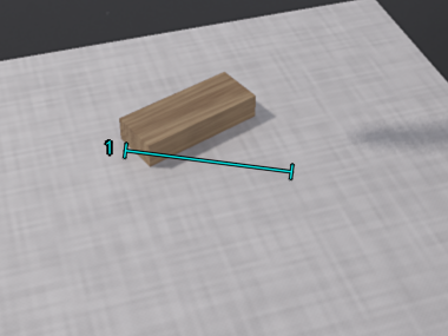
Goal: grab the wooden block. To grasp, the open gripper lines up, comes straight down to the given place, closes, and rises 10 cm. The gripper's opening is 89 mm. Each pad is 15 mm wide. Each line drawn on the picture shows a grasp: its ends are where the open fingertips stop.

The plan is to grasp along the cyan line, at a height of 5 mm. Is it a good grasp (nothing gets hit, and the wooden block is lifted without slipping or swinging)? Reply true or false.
false
